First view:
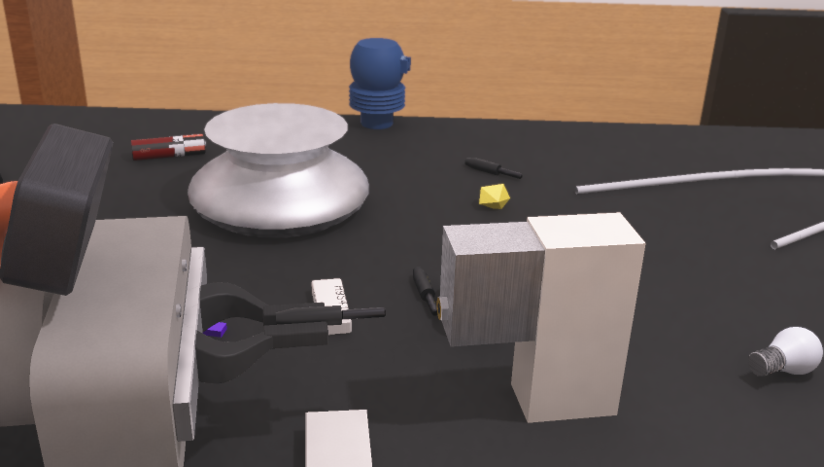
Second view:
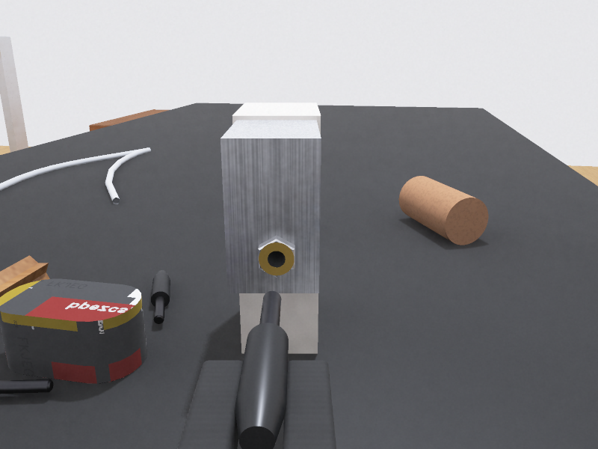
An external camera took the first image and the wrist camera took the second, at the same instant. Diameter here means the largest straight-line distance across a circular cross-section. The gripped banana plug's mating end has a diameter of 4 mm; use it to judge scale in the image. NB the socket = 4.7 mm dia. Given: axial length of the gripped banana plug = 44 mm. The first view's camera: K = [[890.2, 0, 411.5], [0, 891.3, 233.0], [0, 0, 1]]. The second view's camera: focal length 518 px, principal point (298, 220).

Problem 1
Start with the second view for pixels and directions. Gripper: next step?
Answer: It's lined up and straight, so guide it straight in.
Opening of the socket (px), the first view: (439, 308)
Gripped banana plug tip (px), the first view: (385, 312)
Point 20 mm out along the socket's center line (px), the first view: (390, 311)
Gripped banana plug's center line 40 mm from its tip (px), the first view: (286, 318)
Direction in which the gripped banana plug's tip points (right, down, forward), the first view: [0.99, -0.05, 0.16]
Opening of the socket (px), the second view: (276, 259)
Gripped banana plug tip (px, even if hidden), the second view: (272, 297)
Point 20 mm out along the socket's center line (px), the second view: (272, 293)
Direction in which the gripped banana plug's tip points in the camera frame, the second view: [0.00, -0.31, 0.95]
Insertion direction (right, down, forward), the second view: [0.00, -0.31, 0.95]
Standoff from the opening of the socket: 22 mm
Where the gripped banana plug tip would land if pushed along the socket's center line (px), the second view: (276, 259)
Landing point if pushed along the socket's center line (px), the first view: (439, 308)

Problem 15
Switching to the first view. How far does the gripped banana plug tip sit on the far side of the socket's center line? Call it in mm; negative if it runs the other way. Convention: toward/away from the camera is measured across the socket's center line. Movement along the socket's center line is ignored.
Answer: 0
